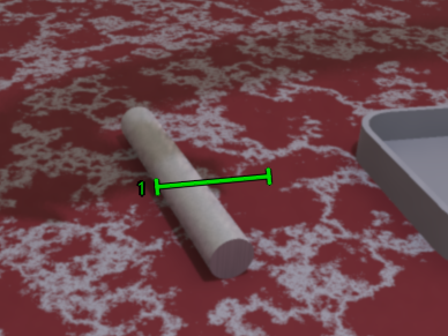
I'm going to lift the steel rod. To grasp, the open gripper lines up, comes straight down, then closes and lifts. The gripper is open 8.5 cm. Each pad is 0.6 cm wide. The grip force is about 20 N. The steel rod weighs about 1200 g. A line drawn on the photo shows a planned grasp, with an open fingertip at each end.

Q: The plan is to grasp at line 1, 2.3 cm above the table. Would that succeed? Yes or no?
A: No
